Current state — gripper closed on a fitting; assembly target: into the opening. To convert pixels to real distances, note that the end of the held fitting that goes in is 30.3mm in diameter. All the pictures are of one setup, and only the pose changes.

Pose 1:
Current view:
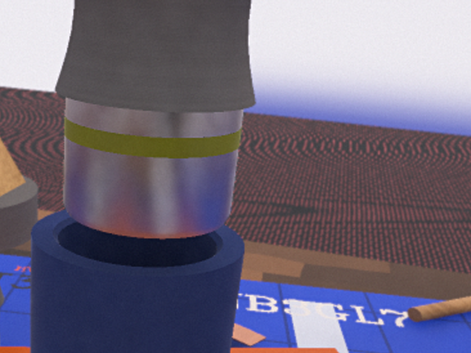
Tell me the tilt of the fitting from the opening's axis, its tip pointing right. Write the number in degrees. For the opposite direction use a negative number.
0.0
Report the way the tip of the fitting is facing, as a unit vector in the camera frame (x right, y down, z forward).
[-0.06, 0.90, 0.42]

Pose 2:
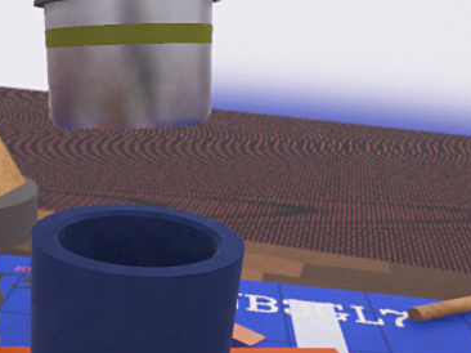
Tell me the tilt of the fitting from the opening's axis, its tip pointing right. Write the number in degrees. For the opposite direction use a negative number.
5.1
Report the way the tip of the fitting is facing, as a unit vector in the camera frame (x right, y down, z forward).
[0.03, 0.95, 0.33]

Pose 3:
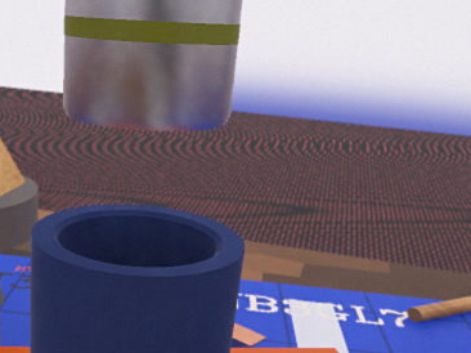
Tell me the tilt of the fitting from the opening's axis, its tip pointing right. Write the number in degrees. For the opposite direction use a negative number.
0.7
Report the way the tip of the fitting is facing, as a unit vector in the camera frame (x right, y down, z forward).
[-0.05, 0.92, 0.39]

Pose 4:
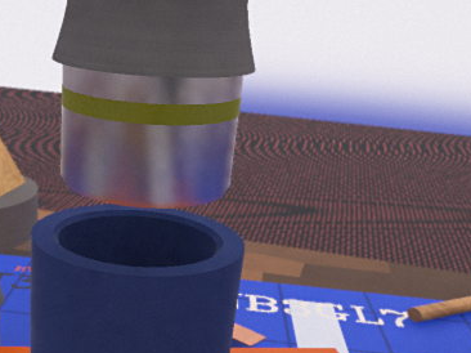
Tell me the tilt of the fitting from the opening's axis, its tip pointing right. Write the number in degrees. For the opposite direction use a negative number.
0.2
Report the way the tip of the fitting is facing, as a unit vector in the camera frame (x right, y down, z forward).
[-0.05, 0.90, 0.43]

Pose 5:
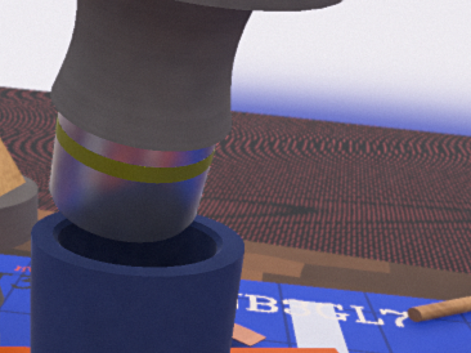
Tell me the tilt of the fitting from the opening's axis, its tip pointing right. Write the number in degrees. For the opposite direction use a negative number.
-6.9
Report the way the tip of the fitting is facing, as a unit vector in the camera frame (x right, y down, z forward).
[-0.16, 0.75, 0.64]

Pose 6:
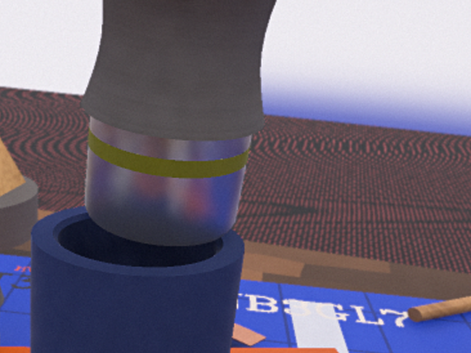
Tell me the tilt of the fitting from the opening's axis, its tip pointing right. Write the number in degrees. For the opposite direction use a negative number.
-2.2
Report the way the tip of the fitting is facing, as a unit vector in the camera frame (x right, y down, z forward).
[-0.09, 0.85, 0.52]

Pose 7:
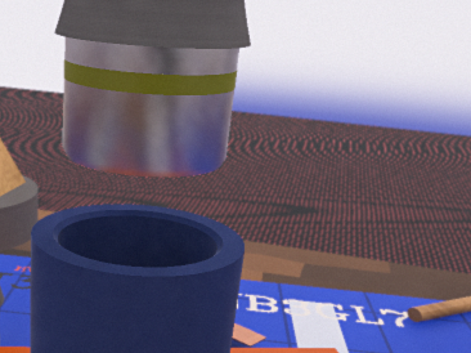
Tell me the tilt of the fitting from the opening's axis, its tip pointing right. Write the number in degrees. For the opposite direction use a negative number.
0.0
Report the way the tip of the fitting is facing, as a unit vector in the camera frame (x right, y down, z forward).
[-0.06, 0.90, 0.42]

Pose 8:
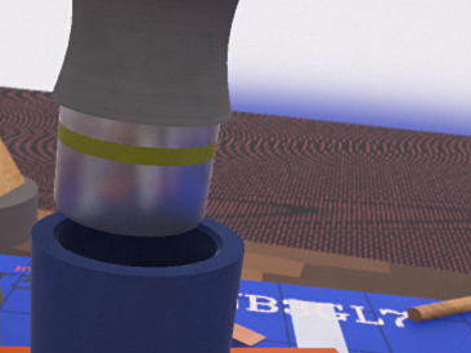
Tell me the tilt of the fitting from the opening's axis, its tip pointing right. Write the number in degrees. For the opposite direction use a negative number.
-2.9
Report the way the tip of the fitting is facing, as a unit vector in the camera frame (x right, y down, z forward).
[-0.10, 0.89, 0.45]
